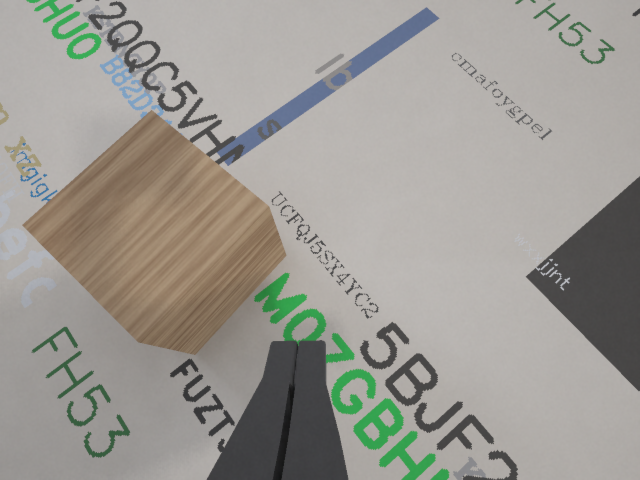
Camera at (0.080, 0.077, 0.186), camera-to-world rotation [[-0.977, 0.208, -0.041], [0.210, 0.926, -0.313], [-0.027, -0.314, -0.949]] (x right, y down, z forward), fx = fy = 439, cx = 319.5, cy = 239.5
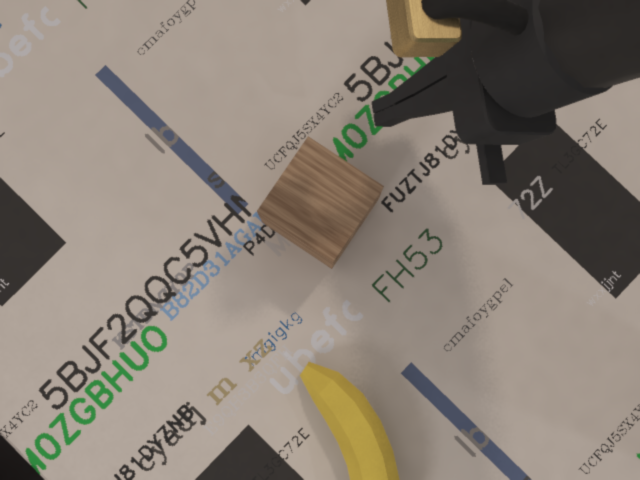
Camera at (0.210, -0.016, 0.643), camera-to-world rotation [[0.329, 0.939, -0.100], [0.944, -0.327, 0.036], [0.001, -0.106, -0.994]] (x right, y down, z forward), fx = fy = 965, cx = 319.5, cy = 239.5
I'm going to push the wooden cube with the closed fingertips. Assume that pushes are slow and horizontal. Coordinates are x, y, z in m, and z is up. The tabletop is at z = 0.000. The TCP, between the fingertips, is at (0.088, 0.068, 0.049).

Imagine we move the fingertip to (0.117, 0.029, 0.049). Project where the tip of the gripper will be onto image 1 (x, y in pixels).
(188, 258)

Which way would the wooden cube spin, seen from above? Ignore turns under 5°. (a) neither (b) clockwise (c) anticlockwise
a

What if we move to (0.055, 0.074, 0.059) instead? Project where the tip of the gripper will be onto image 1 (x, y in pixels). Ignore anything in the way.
(417, 352)

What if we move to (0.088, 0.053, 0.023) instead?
(296, 324)

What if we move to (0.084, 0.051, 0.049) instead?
(302, 302)
